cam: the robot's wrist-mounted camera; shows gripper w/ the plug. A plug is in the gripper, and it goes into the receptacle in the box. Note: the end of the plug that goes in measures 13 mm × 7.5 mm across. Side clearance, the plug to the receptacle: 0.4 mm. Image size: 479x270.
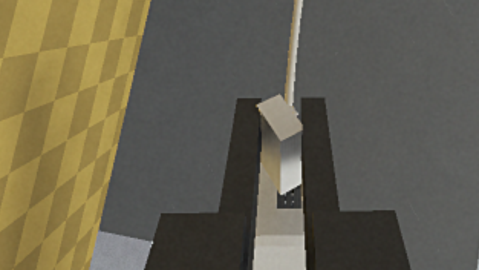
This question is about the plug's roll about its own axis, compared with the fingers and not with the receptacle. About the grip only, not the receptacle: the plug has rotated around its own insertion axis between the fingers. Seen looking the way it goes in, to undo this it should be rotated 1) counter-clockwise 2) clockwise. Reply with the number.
2
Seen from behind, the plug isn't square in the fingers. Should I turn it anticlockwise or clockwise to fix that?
clockwise
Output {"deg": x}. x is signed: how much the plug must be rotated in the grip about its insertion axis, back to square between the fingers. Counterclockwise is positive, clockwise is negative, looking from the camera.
{"deg": -30}
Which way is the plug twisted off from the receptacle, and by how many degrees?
Counterclockwise, 30°
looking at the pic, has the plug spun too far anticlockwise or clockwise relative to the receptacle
anticlockwise
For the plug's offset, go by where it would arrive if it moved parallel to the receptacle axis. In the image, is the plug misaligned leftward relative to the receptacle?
Yes
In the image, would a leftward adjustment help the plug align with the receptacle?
No
